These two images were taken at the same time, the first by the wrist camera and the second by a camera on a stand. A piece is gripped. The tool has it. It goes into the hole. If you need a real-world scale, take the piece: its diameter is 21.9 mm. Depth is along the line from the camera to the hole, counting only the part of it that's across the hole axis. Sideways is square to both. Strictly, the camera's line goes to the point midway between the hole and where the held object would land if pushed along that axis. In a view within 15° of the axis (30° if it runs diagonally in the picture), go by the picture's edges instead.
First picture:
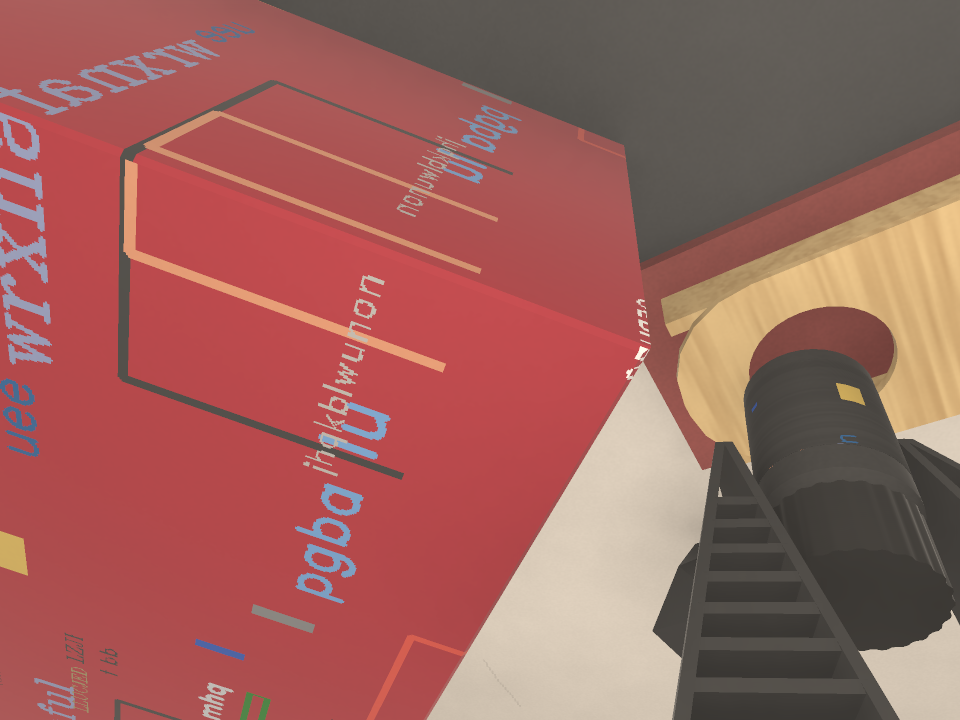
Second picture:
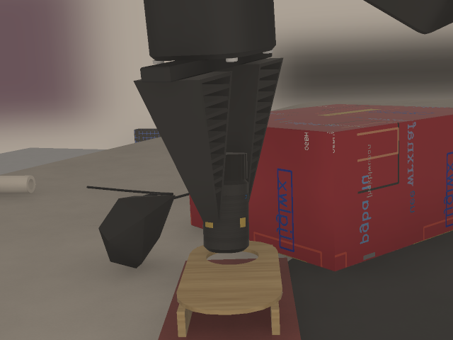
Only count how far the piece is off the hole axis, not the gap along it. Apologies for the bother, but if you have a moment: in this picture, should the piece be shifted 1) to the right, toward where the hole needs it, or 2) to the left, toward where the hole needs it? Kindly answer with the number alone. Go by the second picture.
1

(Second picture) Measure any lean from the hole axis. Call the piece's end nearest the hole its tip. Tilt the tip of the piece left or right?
Right

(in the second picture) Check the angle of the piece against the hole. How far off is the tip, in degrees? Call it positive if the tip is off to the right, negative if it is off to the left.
-2°

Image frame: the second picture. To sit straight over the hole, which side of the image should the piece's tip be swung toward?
Right

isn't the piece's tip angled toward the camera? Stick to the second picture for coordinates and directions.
yes

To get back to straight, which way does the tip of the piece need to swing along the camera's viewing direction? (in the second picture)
Away from the camera

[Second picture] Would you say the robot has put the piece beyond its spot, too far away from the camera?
Yes

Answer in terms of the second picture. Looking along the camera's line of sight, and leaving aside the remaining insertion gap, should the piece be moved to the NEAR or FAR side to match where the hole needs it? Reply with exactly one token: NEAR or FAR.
NEAR

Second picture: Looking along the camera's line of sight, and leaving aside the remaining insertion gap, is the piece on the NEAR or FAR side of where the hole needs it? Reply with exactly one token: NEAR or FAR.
FAR
